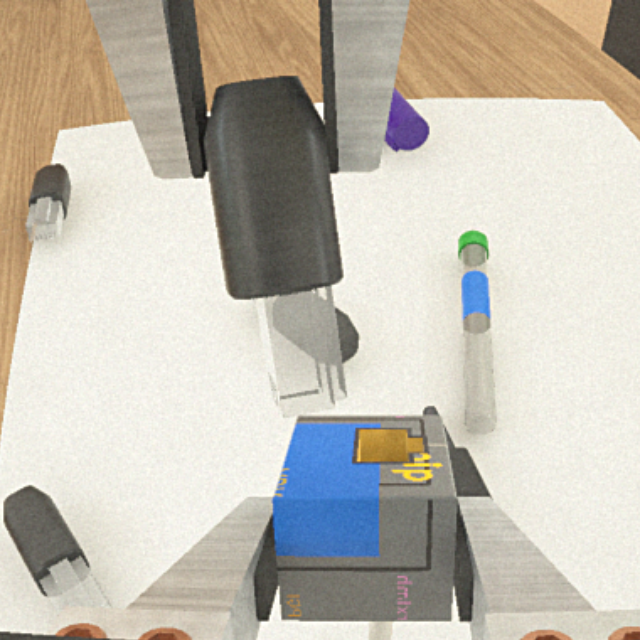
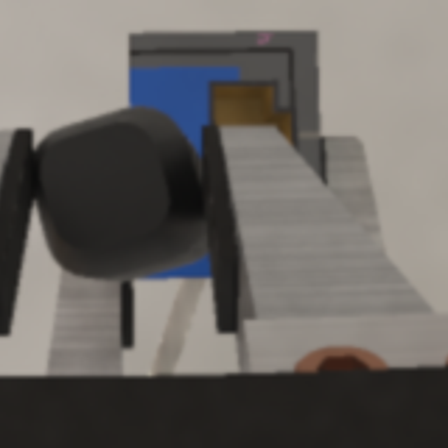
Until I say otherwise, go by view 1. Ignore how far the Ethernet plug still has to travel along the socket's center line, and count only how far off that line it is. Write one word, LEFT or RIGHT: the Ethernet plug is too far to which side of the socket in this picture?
LEFT

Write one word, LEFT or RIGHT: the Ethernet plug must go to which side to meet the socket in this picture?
RIGHT

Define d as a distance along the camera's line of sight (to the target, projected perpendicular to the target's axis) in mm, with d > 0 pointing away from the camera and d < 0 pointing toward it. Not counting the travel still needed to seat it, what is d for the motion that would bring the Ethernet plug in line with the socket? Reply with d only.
9

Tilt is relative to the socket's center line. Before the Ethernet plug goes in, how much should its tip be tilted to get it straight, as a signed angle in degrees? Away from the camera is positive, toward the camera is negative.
+3.6°

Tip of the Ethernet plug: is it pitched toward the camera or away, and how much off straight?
Toward, 3.6°

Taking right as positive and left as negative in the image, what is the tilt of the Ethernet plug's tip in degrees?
6.8°
